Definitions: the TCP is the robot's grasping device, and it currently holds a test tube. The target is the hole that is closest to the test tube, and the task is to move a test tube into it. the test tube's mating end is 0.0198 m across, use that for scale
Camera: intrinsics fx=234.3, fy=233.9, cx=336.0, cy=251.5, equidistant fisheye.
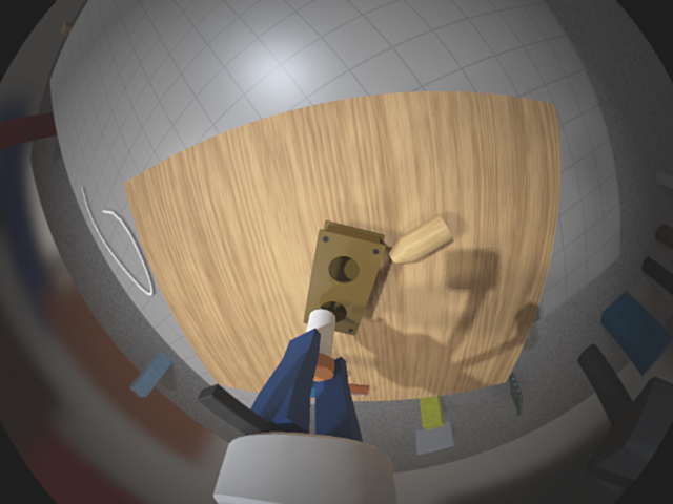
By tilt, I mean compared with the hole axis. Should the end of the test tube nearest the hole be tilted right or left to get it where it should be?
right

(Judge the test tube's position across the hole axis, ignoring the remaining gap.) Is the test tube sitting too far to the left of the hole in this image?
Yes

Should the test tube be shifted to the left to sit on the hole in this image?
No

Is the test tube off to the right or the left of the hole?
It's off to the left.

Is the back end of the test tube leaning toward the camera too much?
No

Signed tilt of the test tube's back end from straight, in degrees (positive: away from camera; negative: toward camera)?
+8°
